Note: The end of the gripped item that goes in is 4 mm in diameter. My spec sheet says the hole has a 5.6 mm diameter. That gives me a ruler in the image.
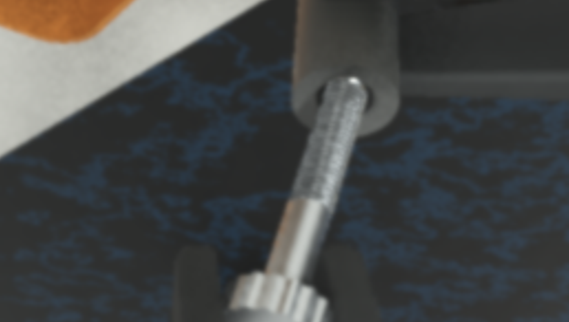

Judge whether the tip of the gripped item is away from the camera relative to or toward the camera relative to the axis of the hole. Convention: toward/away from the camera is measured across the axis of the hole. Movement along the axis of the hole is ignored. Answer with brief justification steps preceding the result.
Leading end at (346, 91), hole at (344, 102)
Gap along the axis ≈ 1.7 mm
Pushed straight in, it lands at (347, 78)
Its miss has a component of 23.1 px toward the camera
Scale that way ≈ 7.21 px/mm
Offset = 23.1 / 7.21 = 3.2 mm
So: toward

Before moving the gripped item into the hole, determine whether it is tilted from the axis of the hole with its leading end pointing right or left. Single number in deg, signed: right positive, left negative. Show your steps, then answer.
Leading end at (346, 91)
20 mm back along its center line: (298, 246)
If it were straight, that would be at (341, 253)
The difference has a component of 43.7 px left
At about 11.88 px/mm, that's 43.7 / 11.88 = 3.7 mm
Its back end leans asin(3.7 / 20) = 11° that way, so its leading end points right
So: 11

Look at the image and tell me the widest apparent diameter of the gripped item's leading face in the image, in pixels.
42 px

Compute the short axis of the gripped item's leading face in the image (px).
29 px

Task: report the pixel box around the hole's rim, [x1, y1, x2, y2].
[316, 82, 373, 121]

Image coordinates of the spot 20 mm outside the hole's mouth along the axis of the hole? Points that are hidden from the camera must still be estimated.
(339, 261)

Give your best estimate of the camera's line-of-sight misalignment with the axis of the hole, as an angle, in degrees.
45°
